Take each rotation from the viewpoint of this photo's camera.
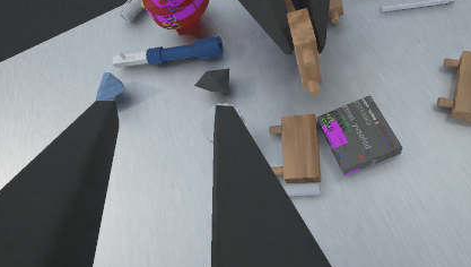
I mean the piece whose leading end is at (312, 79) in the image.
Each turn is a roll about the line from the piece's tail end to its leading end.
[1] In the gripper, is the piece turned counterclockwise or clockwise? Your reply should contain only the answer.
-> Counterclockwise
